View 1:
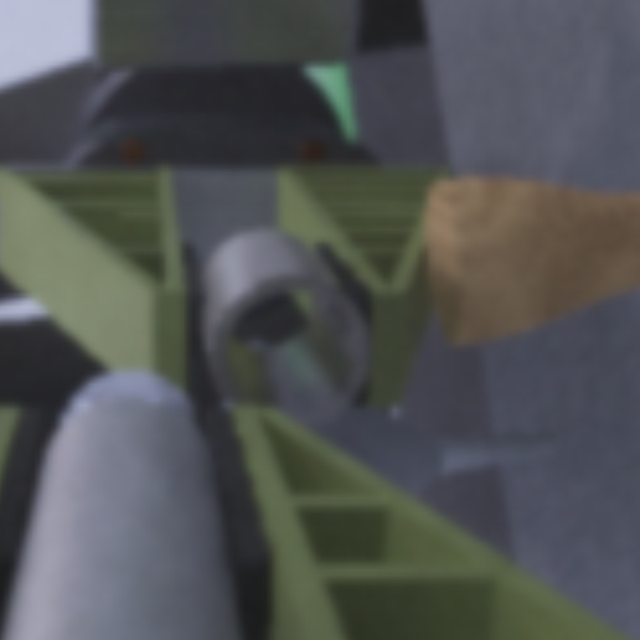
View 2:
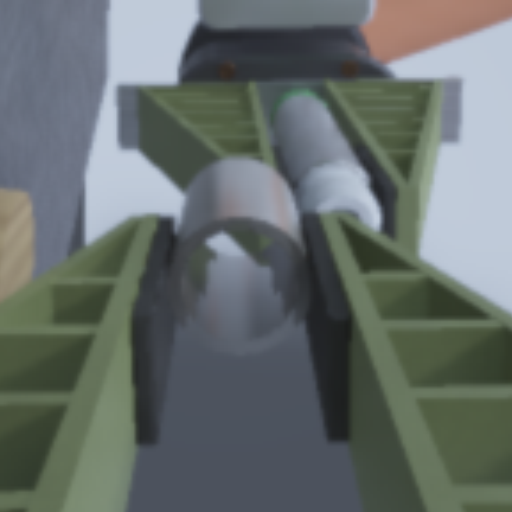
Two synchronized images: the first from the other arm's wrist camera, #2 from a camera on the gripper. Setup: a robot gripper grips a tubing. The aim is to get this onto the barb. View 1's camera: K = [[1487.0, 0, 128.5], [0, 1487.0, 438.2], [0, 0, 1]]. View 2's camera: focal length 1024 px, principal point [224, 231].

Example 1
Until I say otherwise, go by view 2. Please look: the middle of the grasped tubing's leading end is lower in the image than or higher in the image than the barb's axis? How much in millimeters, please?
Higher, 4.6 mm
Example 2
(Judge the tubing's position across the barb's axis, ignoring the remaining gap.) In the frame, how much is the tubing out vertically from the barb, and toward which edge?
4.6 mm, toward the top edge
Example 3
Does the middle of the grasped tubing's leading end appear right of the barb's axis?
No
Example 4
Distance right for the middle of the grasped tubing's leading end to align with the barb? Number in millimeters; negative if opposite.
+15.9
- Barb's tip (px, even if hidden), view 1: [131, 426]
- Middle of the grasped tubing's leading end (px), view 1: [291, 354]
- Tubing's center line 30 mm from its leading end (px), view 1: [267, 302]
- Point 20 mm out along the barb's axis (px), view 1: [133, 378]
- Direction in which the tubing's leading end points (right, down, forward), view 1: [-0.01, 0.26, -0.96]
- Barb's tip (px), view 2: [342, 227]
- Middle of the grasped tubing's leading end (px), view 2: [238, 212]
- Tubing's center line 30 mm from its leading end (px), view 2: [239, 276]
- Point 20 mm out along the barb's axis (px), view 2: [357, 265]
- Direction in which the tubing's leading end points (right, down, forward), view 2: [0.01, -0.26, 0.97]
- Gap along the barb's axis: 9.4 mm
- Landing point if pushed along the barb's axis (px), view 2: [238, 197]
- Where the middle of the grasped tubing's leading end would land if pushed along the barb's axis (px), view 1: [300, 375]
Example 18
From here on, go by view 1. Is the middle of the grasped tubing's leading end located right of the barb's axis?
Yes
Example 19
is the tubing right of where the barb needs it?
yes
